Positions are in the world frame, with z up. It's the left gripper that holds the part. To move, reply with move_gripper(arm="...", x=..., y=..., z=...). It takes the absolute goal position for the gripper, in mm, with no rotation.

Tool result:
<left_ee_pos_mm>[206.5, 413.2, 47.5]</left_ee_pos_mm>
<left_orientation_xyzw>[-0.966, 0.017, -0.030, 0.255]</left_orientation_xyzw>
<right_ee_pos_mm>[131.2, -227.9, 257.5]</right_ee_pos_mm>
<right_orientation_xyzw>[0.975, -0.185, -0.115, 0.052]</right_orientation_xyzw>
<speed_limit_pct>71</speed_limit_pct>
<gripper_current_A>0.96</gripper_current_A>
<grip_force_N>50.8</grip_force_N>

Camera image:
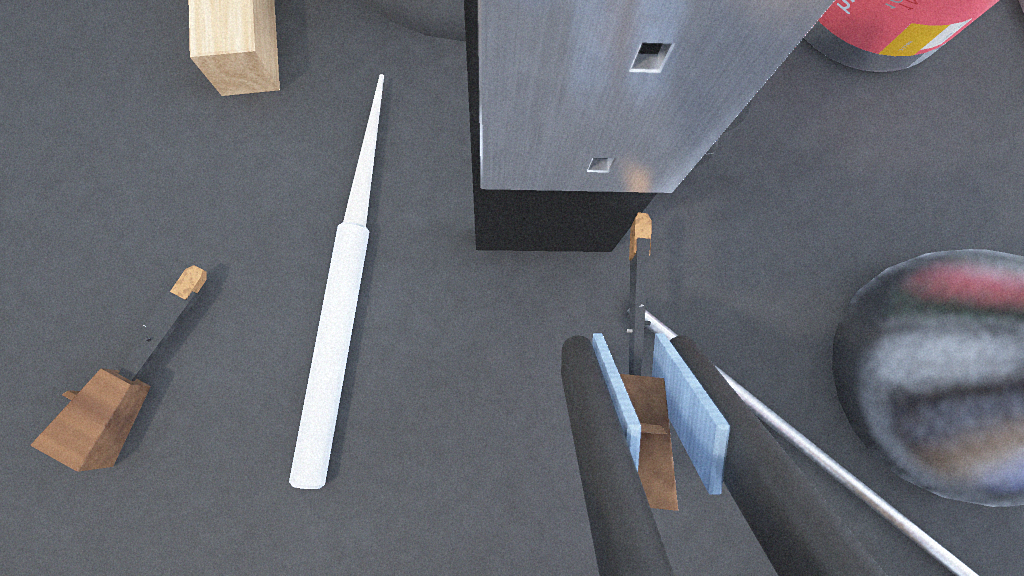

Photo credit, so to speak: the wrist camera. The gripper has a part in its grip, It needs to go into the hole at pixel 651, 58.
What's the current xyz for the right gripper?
[131.2, -227.9, 257.5]
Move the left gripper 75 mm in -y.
move_gripper(arm="left", x=206.5, y=338.2, z=47.5)
